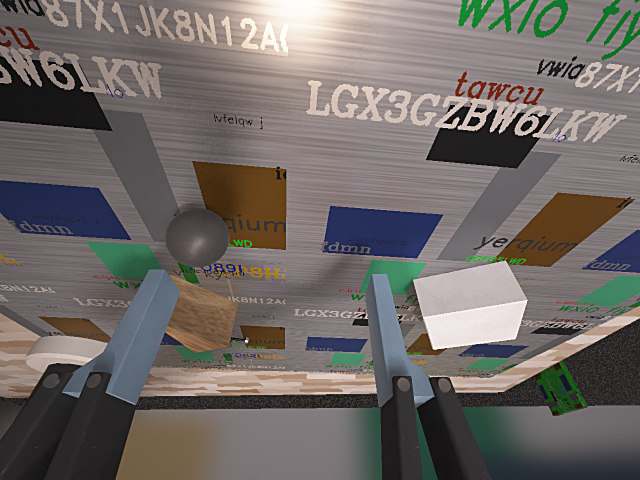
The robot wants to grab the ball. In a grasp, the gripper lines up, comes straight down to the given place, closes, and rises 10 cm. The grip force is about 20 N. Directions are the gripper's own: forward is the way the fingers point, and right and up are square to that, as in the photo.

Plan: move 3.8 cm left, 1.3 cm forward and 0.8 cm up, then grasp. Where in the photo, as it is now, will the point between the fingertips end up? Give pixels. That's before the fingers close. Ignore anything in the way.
(199, 253)

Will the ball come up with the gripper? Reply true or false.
true

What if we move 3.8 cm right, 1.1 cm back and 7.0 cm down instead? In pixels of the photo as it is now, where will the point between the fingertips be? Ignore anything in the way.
(335, 352)

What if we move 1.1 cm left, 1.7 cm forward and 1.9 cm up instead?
(249, 235)

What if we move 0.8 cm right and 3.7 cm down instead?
(289, 315)

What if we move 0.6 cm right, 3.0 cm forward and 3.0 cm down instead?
(290, 269)

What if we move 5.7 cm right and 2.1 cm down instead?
(373, 304)
